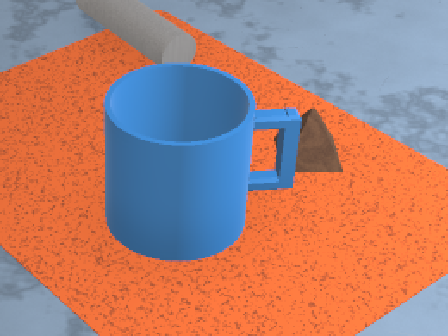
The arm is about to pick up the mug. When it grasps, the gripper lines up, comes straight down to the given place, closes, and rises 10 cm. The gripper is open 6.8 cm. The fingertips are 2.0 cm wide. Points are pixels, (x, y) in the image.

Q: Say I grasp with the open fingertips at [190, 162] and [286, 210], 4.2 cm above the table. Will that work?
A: Yes.
